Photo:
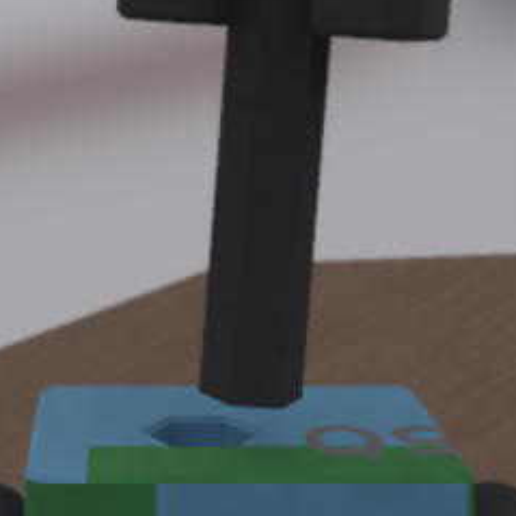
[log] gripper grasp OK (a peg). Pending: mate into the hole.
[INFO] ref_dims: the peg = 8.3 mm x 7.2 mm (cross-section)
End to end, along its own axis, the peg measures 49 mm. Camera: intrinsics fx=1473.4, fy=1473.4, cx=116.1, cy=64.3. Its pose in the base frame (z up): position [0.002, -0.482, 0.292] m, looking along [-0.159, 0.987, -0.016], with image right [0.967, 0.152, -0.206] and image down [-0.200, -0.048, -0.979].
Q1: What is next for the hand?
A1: Swing the peg's rear end 4.3 degrees to the left, pivoting on its leading end. Turn it 2.2 degrees clockwise, as seen from its rear end. Shift the peg 4.0 mm to the left and 3.5 mm further from the camera. Then push it straight in.
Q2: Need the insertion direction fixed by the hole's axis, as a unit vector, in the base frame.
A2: [-0.21, 0.00, -0.98]
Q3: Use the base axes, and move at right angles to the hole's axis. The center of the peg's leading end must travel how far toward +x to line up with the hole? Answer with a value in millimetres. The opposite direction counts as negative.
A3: -4.1
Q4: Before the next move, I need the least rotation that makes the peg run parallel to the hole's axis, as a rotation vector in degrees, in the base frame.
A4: [0, -4, 0]
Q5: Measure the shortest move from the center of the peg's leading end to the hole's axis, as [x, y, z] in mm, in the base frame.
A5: [-4.1, 3.2, 0.9]
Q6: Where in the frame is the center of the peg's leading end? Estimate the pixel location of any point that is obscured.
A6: [250, 394]
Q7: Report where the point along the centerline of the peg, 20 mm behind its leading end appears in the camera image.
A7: [270, 146]
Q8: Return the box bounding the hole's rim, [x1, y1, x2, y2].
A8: [149, 416, 253, 445]
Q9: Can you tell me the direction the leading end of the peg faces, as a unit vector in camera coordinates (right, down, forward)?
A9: [-0.07, 1.00, 0.05]
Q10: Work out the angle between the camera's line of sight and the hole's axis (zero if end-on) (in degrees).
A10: 73.3
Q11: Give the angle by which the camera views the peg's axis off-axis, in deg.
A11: 74.8
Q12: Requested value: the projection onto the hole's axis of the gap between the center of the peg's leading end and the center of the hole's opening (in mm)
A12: 4.1
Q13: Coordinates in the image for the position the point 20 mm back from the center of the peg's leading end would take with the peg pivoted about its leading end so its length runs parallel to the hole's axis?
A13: [251, 146]
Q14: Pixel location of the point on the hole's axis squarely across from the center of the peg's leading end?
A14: [201, 382]
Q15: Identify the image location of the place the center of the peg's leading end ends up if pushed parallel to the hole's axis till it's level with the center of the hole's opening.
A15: [250, 444]
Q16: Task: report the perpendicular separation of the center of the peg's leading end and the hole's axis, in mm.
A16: 5.3
